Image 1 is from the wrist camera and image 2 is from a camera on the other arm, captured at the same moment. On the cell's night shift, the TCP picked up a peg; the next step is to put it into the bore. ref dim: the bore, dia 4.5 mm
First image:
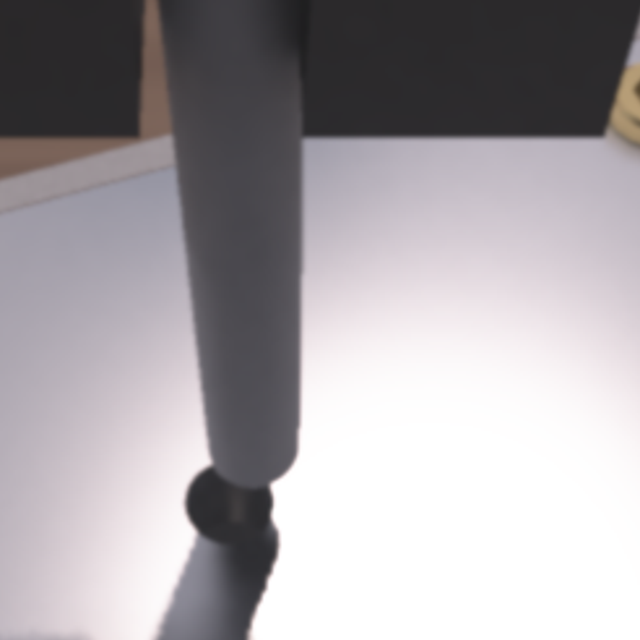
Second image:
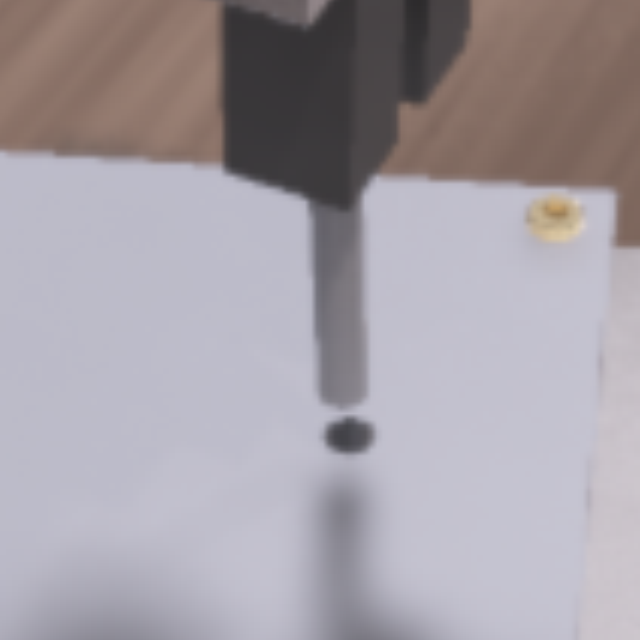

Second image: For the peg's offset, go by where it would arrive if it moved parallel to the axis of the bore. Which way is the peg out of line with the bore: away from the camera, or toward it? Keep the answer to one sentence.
It is out of line toward the camera.
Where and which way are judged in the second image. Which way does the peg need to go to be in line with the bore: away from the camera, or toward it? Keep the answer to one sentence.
It needs to go away from the camera.
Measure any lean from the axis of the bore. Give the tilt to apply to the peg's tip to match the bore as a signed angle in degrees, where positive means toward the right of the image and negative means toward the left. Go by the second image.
-2°
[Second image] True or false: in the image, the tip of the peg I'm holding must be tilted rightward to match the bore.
False
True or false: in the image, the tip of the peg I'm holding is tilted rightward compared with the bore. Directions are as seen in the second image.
True
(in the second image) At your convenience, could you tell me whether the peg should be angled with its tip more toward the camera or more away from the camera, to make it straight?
Away
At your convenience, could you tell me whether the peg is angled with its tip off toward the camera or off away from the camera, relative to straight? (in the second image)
Toward
